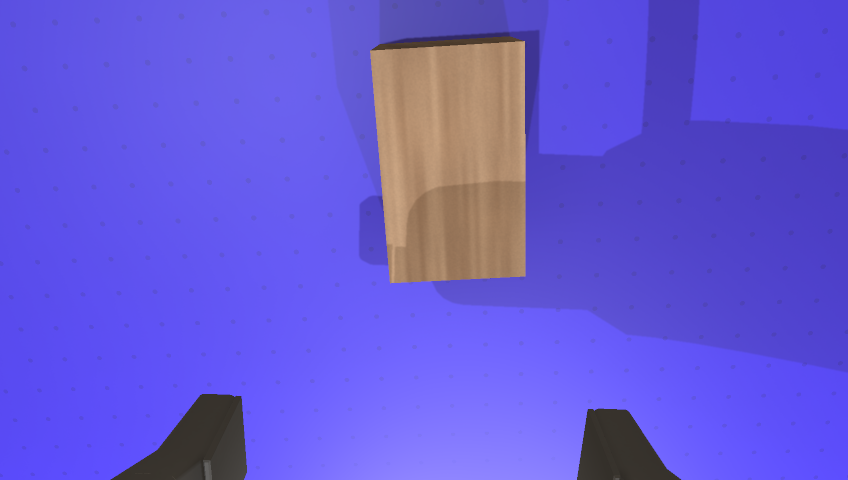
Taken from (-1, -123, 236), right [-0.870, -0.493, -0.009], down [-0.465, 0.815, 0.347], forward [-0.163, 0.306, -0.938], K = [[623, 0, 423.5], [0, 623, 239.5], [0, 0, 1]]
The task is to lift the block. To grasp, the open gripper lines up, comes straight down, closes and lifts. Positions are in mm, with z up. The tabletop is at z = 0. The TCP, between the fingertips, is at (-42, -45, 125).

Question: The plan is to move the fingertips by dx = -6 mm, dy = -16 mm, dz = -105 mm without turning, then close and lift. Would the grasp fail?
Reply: No.
